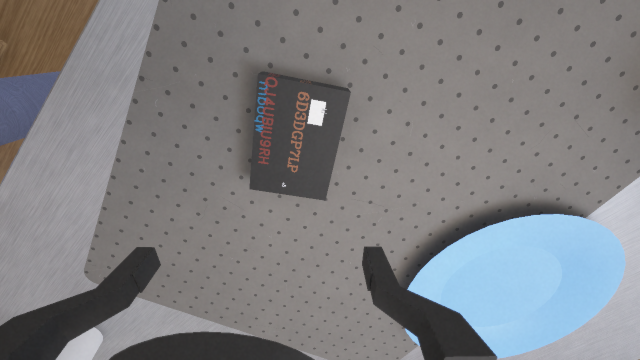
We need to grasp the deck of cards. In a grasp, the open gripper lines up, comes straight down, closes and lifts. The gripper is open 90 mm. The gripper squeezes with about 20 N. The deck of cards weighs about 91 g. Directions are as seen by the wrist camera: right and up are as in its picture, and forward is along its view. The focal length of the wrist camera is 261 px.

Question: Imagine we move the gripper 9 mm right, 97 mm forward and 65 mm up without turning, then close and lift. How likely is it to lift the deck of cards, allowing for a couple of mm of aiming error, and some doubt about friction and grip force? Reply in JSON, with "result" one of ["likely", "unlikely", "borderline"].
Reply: {"result": "likely"}

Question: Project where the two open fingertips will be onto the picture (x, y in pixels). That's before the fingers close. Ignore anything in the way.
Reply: (243, 141) and (354, 142)
